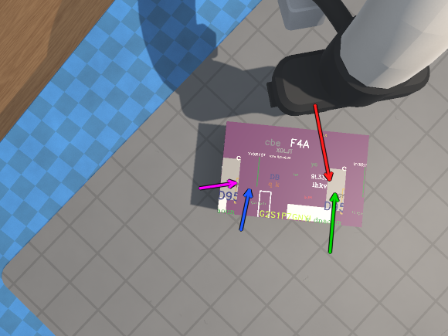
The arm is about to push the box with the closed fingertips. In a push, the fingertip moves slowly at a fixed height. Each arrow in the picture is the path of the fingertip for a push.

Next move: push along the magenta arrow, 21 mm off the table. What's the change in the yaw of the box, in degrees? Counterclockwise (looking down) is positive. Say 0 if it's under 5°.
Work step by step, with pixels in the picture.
The push goes from (200, 188) to (235, 183).
In the picture, it goes mostly right.
The center of mass is at (288, 175).
The push's line passes through the center of mass.
Pushing right, through the center of mass, slides it with almost no turn.
Answer: 0
